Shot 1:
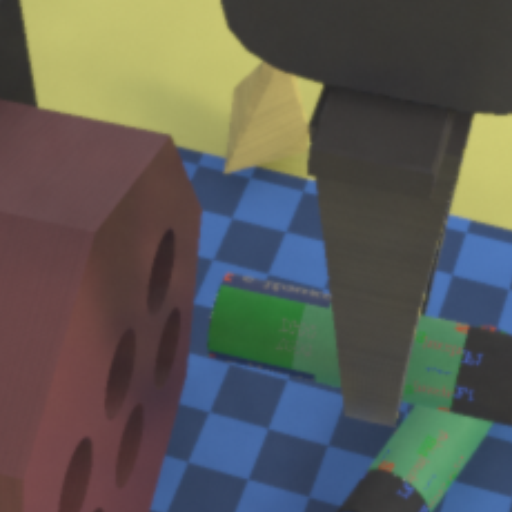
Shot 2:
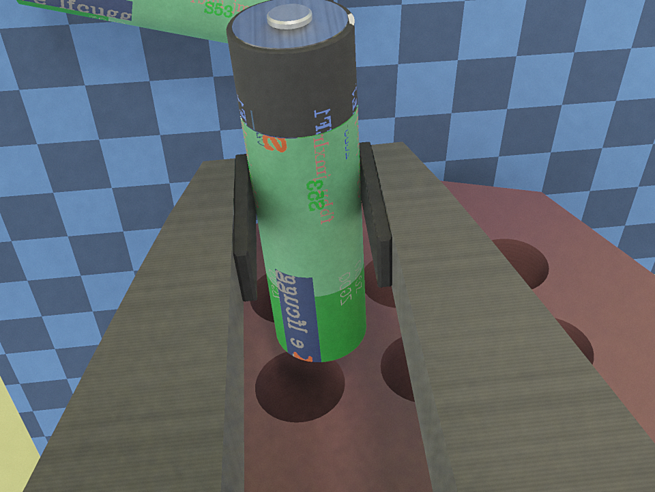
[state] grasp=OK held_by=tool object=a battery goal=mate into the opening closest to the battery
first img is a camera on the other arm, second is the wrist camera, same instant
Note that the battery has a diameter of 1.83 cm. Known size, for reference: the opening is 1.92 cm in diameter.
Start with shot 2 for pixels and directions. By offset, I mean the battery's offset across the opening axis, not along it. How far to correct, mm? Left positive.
5.8 mm

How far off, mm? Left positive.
-5.8 mm

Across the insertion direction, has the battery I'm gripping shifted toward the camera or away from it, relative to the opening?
It has shifted away from the camera.

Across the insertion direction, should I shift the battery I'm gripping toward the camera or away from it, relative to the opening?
I should shift it toward the camera.
